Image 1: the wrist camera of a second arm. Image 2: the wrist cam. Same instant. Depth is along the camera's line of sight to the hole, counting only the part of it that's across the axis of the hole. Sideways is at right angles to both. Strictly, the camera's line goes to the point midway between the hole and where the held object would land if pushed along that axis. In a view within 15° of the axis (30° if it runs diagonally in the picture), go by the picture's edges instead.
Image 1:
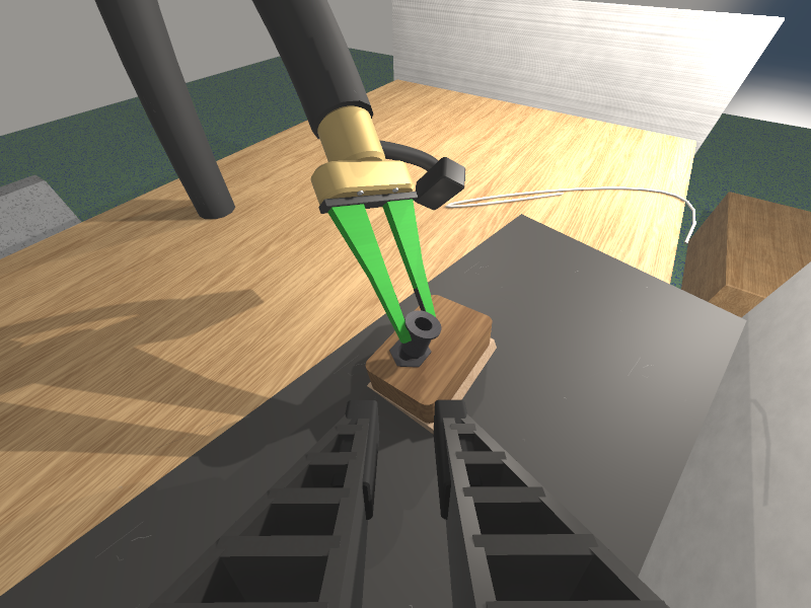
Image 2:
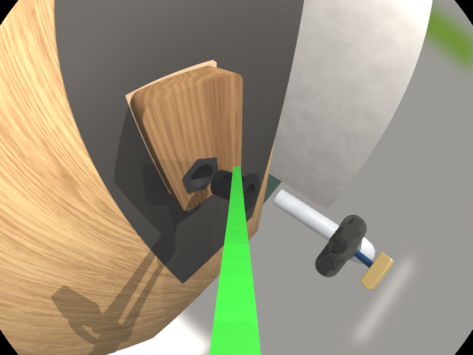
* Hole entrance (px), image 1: [410, 350]
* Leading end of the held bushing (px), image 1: [413, 346]
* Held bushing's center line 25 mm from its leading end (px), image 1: [422, 326]
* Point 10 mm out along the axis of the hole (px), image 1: [409, 343]
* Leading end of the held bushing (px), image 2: [219, 182]
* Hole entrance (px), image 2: [202, 175]
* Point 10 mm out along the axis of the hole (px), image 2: [209, 183]
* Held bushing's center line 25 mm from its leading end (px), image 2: [246, 192]
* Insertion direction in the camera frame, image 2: [-0.67, -0.58, 0.46]
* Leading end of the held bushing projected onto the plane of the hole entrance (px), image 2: [209, 173]
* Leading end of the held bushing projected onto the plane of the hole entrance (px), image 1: [415, 356]
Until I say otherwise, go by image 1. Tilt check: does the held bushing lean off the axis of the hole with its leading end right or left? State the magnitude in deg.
Left, 21 deg
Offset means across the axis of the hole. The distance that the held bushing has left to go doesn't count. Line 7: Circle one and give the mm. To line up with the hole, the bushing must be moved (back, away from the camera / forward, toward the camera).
Back, away from the camera, 7.0 mm
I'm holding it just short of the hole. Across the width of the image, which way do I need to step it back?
To the left.
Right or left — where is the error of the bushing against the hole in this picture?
Right
